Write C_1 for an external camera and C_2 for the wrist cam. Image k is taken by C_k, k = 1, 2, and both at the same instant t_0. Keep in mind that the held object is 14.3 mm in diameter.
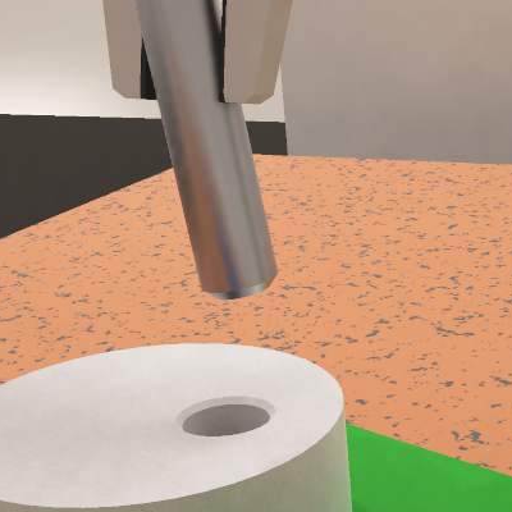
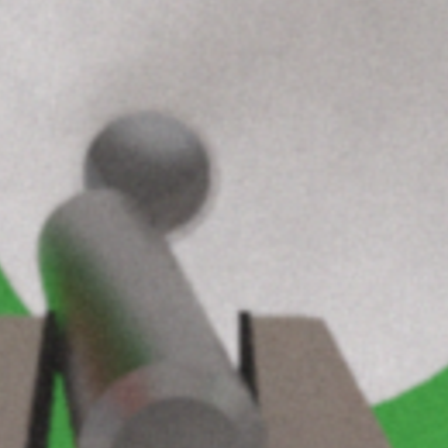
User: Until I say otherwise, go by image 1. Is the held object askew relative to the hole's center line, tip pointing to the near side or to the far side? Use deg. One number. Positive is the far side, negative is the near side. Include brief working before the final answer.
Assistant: If it were straight, the held object would be seen about 72° from end-on
It's seen about 76° from end-on
Its rear end leans 76 - 72 = 4° to the far side, so its tip points to the near side
Answer: -4
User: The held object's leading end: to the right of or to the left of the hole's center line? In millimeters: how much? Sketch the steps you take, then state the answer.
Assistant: Tip at x=242, y=290, hole at x=225, y=415
Gap along the axis ≈ 24.6 mm
Pushed straight in, it lands at x=254, y=415
Its miss has a component of 28.4 px right
Scale that way ≈ 5.35 px/mm
Offset = 28.4 / 5.35 = 5.3 mm
Answer: 5.3 mm right
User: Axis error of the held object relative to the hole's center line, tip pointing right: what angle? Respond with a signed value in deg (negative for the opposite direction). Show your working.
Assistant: Tip at x=242, y=290
50 mm back along its center line: x=180, y=18
If it were straight, that would be at x=215, y=15
The difference has a component of 34.8 px left
At about 5.81 px/mm, that's 34.8 / 5.81 = 6.0 mm
Its rear end leans asin(6.0 / 50) = 7° that way, so its tip points right
Answer: 7
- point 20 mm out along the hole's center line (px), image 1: x=215, y=315
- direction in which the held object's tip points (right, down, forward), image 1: [0.19, 0.95, 0.23]
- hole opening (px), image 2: x=146, y=177
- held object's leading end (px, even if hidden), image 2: x=98, y=247
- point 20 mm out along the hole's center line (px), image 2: x=143, y=217
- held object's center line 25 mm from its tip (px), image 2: x=121, y=311
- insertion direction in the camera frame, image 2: [0.02, -0.15, 0.99]
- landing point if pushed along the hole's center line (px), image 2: x=107, y=194
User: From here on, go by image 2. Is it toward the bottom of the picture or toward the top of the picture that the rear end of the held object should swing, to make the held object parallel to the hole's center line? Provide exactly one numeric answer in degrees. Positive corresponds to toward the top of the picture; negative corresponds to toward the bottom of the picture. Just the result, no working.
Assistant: -1
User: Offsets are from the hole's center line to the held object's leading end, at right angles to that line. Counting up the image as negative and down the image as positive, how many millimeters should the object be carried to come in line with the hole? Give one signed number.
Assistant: -2.3 mm
